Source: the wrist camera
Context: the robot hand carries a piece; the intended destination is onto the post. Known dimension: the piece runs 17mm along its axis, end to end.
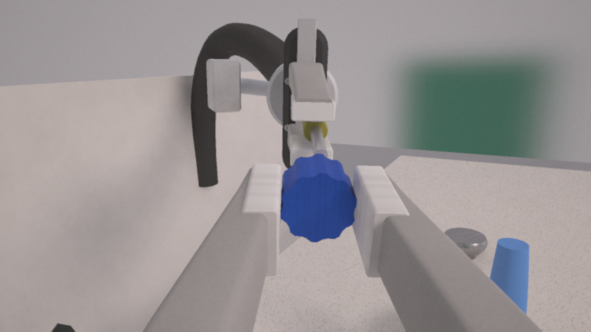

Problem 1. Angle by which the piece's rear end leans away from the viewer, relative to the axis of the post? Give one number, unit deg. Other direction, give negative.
0

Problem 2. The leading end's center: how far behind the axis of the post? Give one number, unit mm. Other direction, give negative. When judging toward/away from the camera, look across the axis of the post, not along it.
-0.8

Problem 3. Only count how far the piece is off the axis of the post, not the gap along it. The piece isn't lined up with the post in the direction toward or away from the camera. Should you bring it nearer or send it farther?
Farther

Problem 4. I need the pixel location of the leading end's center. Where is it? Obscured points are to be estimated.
(315, 185)

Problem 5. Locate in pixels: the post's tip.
(320, 156)

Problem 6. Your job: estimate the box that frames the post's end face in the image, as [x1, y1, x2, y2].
[313, 149, 328, 162]

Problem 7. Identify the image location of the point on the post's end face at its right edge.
(328, 154)

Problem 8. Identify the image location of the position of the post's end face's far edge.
(322, 162)

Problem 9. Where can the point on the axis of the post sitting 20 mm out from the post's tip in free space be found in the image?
(324, 174)

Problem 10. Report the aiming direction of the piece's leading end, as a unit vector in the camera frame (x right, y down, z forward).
[-0.01, -0.38, 0.93]

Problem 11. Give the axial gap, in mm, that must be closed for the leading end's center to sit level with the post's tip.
30.2 mm

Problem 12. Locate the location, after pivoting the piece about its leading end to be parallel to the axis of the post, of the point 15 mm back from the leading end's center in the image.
(318, 205)
